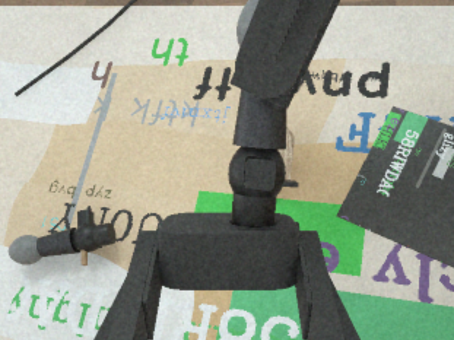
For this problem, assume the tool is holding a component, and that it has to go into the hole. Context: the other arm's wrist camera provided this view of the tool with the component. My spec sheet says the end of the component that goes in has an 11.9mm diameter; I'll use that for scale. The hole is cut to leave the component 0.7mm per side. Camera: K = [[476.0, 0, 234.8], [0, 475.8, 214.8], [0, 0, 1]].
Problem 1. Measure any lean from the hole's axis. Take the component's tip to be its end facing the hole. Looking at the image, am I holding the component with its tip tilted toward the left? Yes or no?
Yes

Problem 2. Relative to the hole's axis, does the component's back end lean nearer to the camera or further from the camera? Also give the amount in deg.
0°

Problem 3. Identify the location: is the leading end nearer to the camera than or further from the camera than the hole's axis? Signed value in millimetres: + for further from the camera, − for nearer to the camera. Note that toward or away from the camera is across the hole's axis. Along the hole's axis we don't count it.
-3.8

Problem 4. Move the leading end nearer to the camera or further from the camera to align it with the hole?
further

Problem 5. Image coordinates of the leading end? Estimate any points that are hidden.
[252, 222]

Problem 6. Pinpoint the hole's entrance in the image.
[254, 221]

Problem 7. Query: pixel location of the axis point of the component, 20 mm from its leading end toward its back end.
[258, 149]

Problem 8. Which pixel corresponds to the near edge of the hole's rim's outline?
[254, 226]

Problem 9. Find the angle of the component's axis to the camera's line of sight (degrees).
78

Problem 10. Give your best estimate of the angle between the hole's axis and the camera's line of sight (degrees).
78

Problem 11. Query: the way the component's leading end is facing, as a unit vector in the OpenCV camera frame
[-0.08, 0.98, 0.19]

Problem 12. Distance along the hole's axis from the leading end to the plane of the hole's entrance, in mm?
0.6 mm

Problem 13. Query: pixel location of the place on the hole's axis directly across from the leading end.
[254, 219]

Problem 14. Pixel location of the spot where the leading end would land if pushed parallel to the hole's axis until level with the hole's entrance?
[252, 224]
